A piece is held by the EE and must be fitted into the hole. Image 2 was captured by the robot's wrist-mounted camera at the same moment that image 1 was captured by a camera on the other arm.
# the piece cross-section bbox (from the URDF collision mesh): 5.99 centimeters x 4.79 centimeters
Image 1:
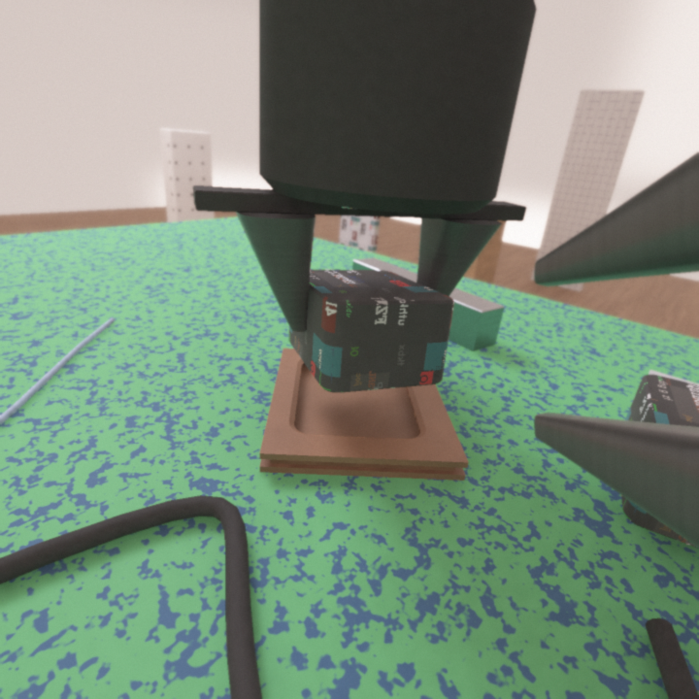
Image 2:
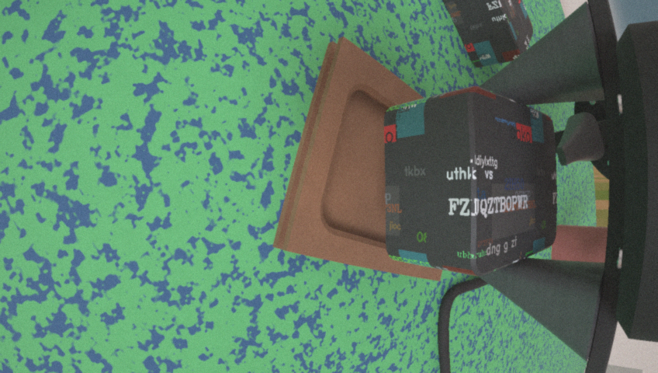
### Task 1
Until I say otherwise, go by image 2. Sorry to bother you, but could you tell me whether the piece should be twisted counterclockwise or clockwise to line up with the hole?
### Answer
Clockwise
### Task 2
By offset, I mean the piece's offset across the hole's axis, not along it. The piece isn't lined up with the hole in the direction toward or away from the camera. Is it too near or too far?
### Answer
Too far
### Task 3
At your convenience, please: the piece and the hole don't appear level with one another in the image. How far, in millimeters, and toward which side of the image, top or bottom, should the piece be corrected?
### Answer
Toward the top, 1.6 mm
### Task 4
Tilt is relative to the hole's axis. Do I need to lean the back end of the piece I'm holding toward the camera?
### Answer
No.
